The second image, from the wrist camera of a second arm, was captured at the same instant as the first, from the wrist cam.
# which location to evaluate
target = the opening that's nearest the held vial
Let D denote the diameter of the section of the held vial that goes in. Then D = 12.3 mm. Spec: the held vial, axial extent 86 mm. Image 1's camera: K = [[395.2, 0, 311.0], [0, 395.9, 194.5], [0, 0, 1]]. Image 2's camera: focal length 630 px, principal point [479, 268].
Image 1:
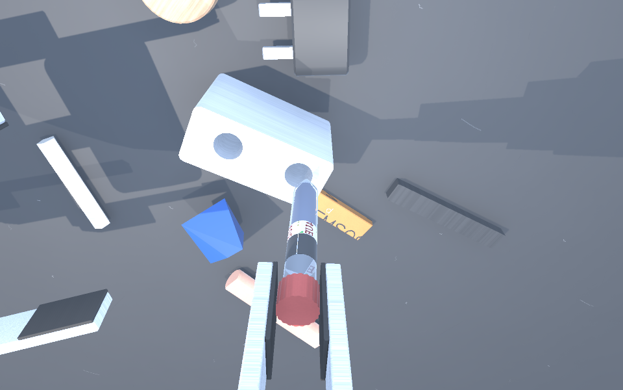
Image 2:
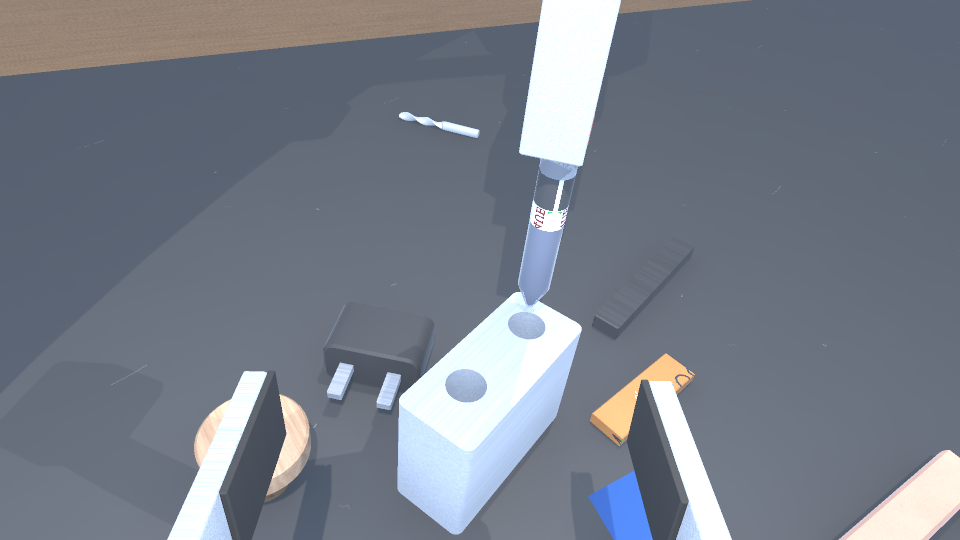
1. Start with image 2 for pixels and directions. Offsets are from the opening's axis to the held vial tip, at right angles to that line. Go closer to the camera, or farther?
Closer.

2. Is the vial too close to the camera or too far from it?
Too far
